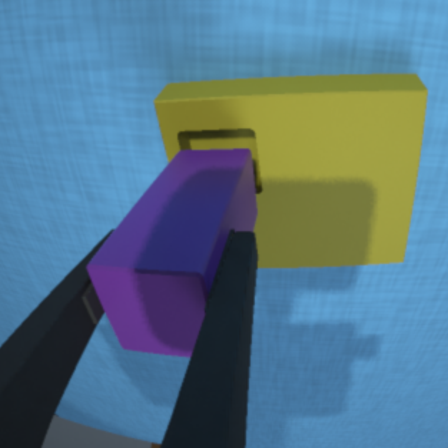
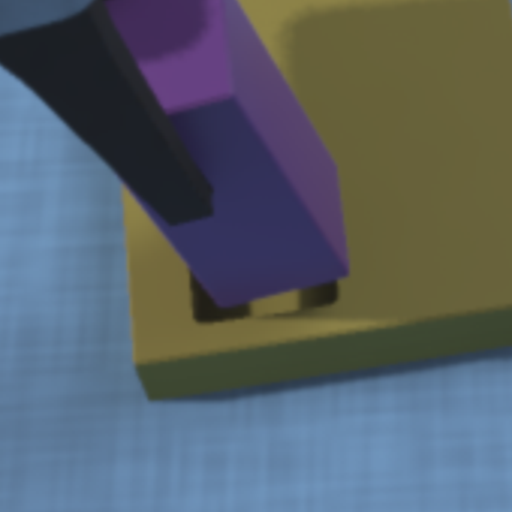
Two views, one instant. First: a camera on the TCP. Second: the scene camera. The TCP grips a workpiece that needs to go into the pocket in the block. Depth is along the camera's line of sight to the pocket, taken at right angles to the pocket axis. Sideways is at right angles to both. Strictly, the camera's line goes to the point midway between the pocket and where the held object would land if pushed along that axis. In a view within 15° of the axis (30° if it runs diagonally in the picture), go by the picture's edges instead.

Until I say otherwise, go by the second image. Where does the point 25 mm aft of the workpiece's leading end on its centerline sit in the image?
[228, 162]
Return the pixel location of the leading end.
[279, 235]
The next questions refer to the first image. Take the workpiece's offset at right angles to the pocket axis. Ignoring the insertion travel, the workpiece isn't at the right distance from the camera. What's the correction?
Bring it closer to the camera.
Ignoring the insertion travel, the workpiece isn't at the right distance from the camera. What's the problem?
It's too far from the camera.
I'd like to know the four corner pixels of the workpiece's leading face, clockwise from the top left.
[180, 151], [249, 149], [256, 213], [191, 213]
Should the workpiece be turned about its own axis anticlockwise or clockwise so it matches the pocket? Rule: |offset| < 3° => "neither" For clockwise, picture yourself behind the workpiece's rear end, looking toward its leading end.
neither
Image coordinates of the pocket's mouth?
[220, 163]
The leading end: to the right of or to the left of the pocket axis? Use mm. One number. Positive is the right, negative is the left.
1.2
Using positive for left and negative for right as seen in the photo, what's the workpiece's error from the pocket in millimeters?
-1.2 mm
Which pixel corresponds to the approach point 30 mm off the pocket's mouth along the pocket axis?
[199, 229]
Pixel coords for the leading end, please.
[218, 183]
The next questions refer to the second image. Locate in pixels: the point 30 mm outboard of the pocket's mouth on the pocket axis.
[234, 158]
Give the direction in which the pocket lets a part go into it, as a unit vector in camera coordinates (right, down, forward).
[-0.01, 0.51, 0.86]
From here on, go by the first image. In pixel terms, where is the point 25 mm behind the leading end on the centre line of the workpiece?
[197, 226]
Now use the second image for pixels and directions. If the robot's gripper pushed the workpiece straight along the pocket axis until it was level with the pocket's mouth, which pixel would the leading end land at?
[283, 250]
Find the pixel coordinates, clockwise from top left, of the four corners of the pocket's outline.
[183, 201], [325, 181], [340, 303], [193, 326]
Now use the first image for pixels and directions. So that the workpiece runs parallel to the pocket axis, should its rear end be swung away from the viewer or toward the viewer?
away
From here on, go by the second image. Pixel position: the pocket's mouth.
[260, 252]
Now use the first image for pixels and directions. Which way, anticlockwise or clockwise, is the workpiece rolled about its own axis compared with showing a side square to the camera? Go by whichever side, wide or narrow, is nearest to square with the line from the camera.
anticlockwise
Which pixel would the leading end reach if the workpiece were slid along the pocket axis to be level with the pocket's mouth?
[221, 173]
